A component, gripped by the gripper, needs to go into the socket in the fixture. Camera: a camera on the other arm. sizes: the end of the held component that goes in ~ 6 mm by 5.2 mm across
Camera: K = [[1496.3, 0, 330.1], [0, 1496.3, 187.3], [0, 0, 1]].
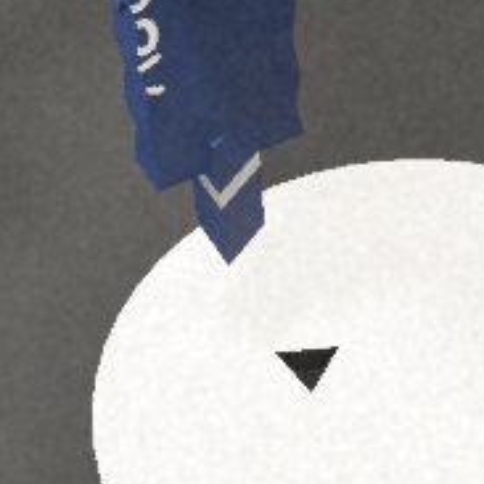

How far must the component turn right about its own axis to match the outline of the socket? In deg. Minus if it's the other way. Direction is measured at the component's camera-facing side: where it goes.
6
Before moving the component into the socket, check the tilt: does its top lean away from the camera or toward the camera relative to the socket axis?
Toward
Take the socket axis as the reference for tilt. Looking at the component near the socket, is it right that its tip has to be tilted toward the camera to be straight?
Yes
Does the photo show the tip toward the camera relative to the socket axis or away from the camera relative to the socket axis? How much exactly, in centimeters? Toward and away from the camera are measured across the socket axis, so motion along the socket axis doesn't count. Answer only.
Toward, 0.32 cm
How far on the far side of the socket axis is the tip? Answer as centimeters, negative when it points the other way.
-0.32
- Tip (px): [230, 239]
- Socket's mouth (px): [308, 363]
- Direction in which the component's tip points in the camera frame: [0.03, 0.70, 0.71]
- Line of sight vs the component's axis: 43°
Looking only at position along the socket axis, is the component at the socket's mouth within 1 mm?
No
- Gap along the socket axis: 2.20 cm
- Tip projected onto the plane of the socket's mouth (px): [250, 395]
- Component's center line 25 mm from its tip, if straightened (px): [202, 12]
